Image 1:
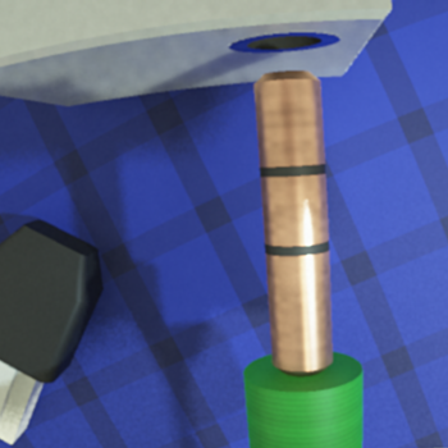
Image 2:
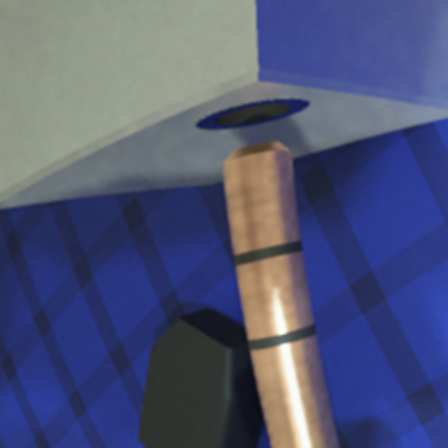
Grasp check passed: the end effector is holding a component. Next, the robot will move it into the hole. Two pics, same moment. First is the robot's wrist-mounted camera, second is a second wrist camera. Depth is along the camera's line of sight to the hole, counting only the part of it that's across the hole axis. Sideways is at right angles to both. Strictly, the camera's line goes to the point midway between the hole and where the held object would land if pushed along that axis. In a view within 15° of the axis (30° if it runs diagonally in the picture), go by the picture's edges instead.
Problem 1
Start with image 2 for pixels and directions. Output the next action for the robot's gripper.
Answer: It's lined up and straight, so push it straight in.

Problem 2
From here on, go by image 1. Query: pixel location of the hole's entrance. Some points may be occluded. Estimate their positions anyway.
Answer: x=284, y=42

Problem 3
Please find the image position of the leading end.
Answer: x=286, y=73

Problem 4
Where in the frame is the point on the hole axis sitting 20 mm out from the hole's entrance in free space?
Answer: x=300, y=245

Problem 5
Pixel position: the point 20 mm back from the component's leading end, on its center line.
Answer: x=298, y=275

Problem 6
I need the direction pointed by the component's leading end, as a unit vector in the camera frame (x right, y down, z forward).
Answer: [-0.07, -0.93, -0.36]

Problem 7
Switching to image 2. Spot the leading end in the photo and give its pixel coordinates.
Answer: x=255, y=147

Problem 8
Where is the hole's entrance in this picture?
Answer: x=252, y=113

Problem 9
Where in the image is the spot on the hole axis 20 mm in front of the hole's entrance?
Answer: x=282, y=335

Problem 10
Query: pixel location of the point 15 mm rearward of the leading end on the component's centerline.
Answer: x=278, y=314

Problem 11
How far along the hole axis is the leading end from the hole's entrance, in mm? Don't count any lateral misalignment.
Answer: 3.1 mm

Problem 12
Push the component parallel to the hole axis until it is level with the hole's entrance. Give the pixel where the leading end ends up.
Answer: x=252, y=114

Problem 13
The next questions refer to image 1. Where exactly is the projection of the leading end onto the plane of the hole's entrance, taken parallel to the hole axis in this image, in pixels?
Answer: x=283, y=42
